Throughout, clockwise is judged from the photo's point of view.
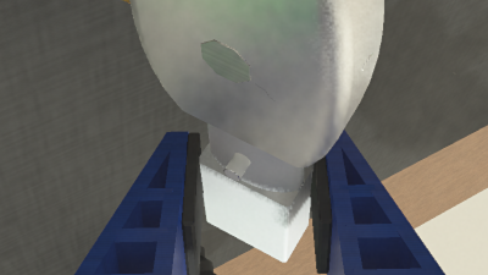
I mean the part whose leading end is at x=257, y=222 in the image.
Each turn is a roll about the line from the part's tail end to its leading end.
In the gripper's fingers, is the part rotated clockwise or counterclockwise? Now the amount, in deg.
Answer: Clockwise, 30.8 degrees
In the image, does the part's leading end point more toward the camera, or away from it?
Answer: Away
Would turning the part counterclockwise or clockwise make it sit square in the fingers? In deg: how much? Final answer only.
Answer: Counterclockwise, 30.8 degrees
